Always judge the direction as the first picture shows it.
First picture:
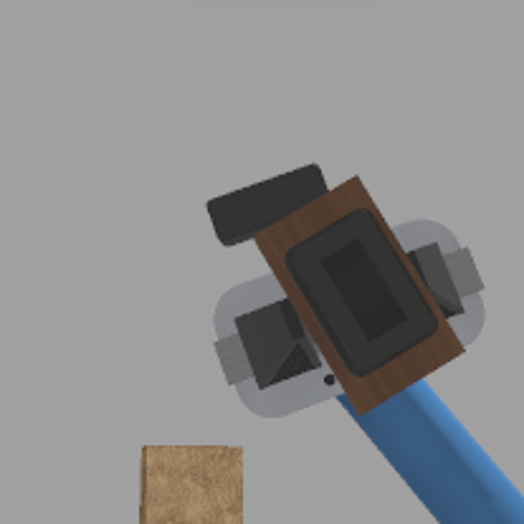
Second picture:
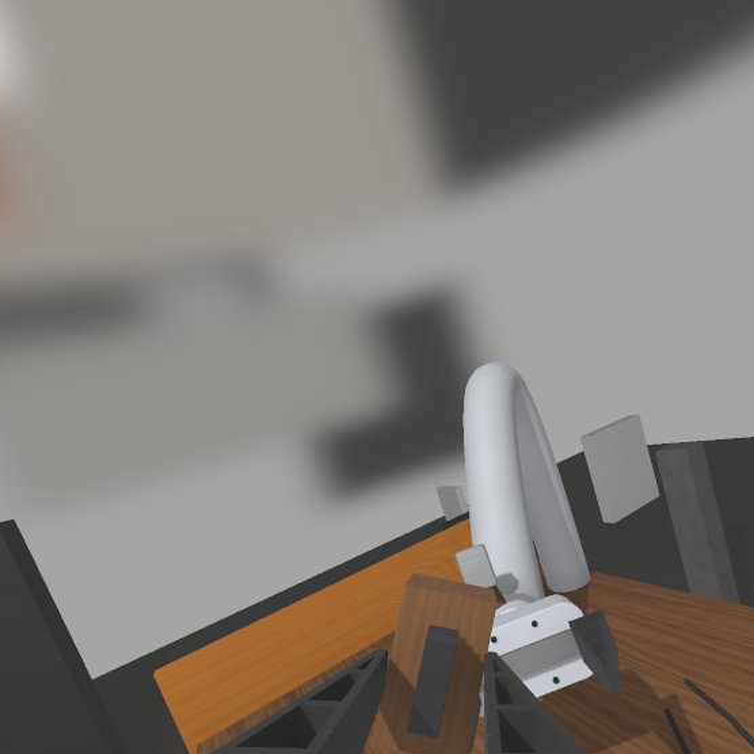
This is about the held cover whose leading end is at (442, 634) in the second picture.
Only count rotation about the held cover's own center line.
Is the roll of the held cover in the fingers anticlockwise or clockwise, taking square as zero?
anticlockwise

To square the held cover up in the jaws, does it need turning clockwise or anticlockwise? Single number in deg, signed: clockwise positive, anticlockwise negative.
+10
